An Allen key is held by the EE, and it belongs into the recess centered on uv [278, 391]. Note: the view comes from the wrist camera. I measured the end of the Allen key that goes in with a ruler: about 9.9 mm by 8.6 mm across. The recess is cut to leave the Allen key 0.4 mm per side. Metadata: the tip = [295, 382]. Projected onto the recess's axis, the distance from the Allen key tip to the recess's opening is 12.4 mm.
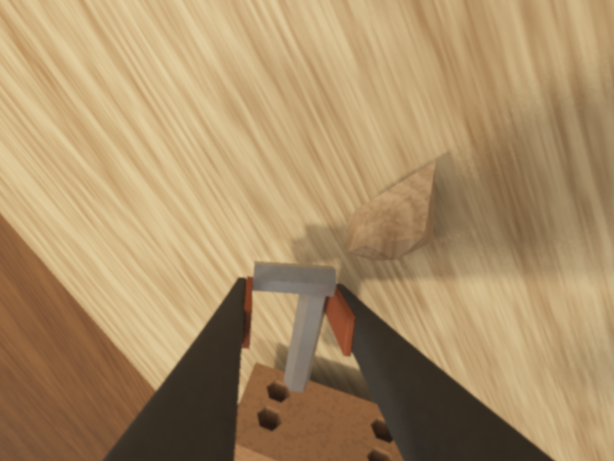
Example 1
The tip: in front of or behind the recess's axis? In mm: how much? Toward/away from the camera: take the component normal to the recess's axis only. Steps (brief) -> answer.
Tip at [295, 382], recess at [278, 391]
Gap along the axis ≈ 12.4 mm
Pushed straight in, it lands at [292, 399]
Its miss has a component of 4.0 px toward the viewer
Scale that way ≈ 2.15 px/mm
Offset = 4.0 / 2.15 = 1.9 mm
So: 1.9 mm in front
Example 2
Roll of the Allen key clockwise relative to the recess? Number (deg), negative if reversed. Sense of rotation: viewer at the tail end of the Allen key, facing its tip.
-17
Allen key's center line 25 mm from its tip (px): [303, 343]
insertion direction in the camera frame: [-0.02, 0.79, 0.61]
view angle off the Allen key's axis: 33°
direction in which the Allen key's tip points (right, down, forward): [-0.02, 0.79, 0.61]
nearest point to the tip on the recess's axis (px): [281, 374]
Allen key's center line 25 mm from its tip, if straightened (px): [303, 343]
